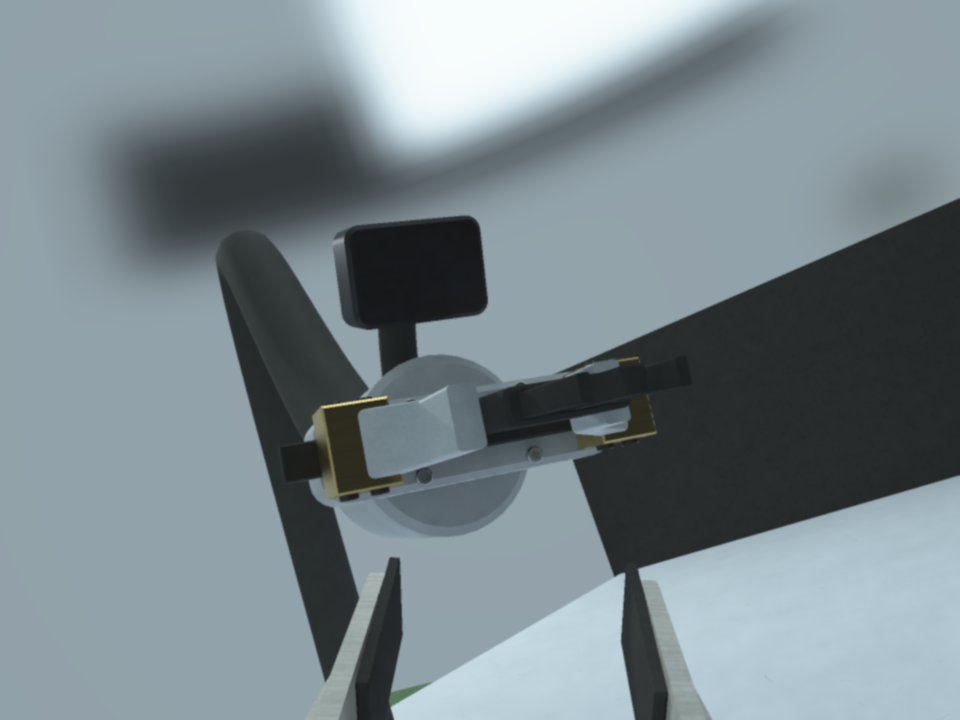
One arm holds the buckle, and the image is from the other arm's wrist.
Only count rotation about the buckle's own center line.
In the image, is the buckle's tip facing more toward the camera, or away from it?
Toward
